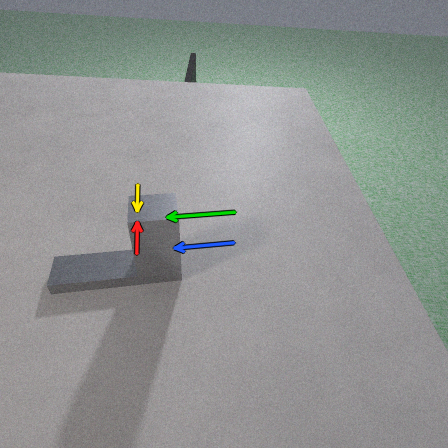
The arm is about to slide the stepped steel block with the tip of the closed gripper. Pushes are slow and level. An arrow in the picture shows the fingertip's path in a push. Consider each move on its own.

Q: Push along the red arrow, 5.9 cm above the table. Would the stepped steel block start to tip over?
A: Yes.

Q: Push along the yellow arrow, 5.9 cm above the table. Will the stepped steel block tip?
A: Yes.
